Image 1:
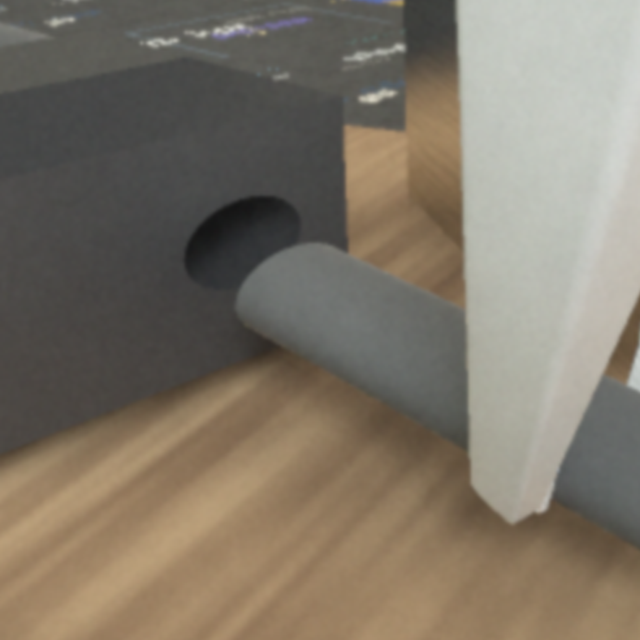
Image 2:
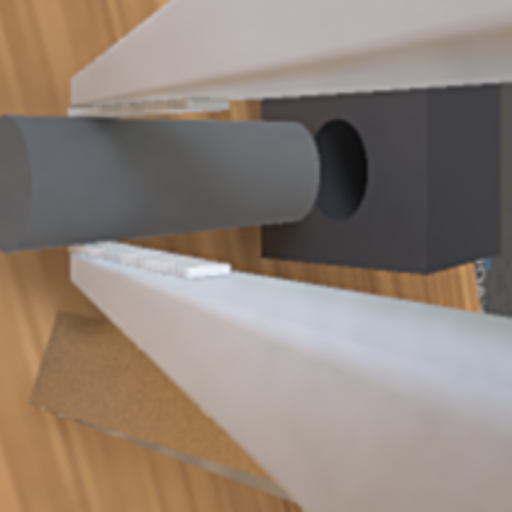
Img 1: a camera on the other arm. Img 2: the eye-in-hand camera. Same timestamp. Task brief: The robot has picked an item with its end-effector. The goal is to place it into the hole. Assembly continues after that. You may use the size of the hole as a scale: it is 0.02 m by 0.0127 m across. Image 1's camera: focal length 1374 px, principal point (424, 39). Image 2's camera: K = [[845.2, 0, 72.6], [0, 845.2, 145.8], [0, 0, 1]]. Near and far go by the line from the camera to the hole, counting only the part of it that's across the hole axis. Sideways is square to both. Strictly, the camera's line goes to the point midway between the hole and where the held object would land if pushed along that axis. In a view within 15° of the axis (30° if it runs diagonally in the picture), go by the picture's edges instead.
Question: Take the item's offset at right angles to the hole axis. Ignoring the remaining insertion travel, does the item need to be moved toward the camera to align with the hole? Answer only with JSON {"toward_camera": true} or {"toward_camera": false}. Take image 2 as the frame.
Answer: {"toward_camera": true}
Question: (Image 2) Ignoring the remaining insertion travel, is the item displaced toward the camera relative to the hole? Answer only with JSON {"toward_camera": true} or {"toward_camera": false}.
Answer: {"toward_camera": false}
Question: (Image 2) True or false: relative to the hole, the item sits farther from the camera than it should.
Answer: True
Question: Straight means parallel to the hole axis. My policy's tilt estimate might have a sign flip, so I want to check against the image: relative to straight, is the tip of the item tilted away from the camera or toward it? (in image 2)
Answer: The tip is tilted toward the camera.
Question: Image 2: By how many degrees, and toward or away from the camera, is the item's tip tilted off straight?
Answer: 4 degrees, toward the camera.
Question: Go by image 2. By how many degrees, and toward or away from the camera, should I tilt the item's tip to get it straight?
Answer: 4 degrees, away from the camera.
